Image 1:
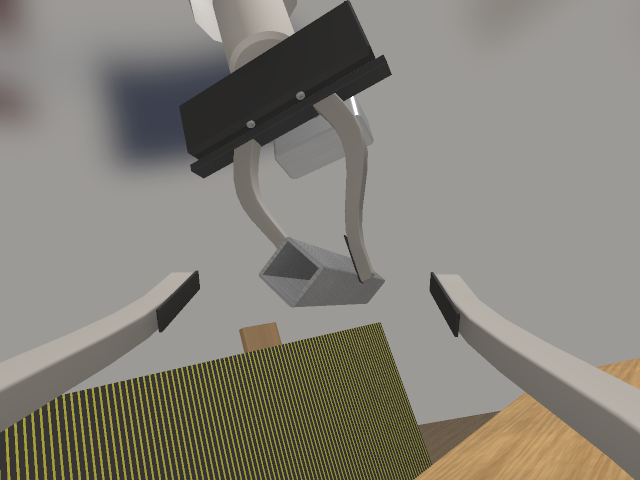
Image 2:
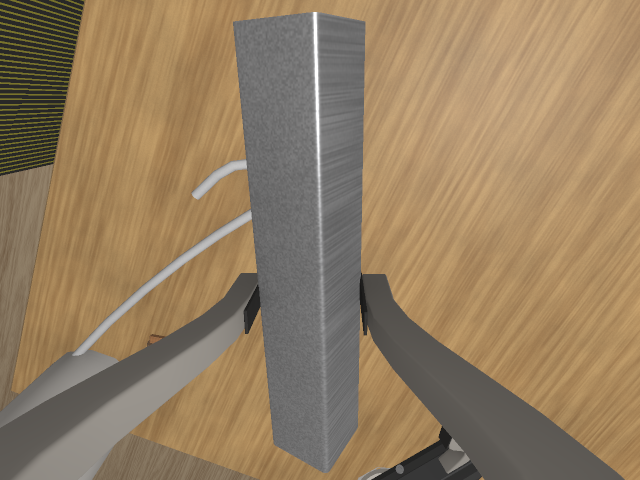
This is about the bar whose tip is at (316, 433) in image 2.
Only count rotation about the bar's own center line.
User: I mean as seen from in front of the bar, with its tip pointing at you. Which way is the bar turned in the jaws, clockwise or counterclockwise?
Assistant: counterclockwise
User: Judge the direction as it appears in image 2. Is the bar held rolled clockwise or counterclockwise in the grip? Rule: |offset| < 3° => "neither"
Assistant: clockwise
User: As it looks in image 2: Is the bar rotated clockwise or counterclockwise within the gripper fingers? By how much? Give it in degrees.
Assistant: 30° clockwise
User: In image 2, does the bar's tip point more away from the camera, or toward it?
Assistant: away
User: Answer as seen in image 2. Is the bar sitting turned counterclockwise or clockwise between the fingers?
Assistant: clockwise
